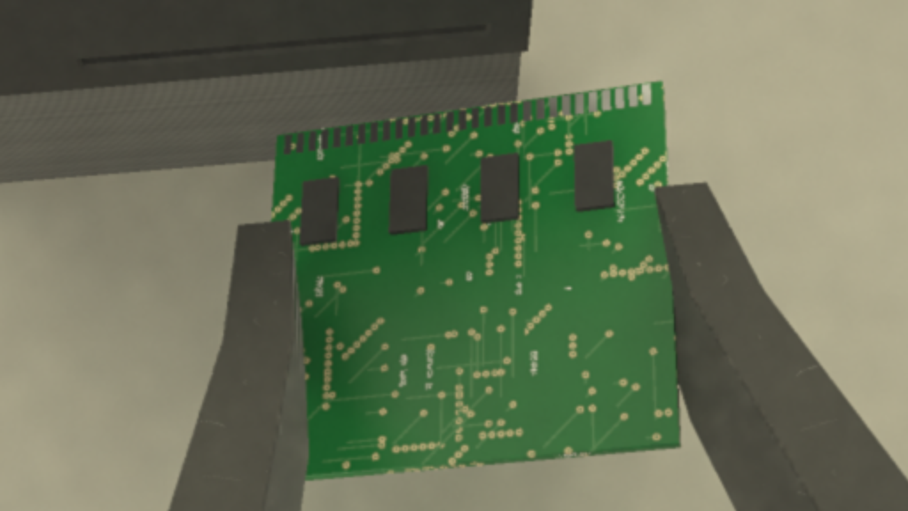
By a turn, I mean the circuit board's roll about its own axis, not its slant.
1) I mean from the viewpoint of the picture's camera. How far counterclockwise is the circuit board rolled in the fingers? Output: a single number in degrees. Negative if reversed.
14.8
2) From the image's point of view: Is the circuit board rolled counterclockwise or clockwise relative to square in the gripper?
Counterclockwise
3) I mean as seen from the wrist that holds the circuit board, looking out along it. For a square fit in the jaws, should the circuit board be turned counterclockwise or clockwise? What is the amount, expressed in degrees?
14.8° clockwise
